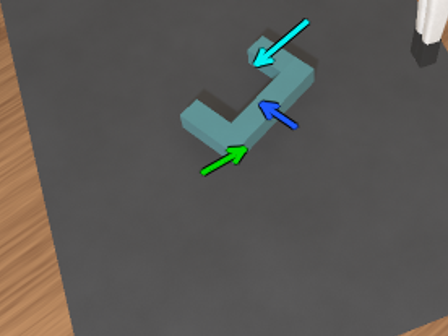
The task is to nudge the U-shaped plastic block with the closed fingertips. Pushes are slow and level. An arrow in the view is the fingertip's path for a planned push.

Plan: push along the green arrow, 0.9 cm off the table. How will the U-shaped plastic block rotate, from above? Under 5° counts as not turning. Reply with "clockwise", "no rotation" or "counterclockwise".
counterclockwise
